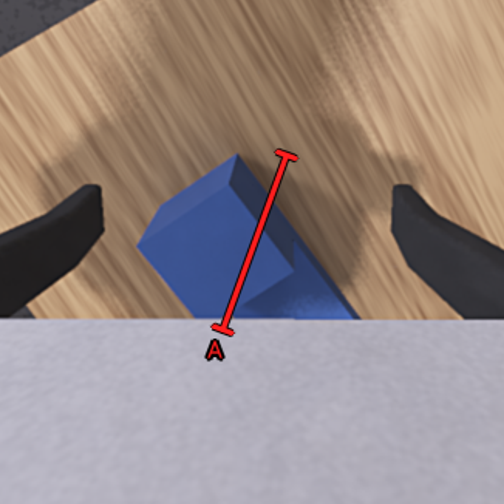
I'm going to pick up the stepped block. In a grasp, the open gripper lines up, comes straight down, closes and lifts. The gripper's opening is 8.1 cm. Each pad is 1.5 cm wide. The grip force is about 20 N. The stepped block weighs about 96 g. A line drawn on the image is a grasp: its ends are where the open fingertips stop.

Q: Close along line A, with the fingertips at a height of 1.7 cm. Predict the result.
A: It slips out as the fingers close.
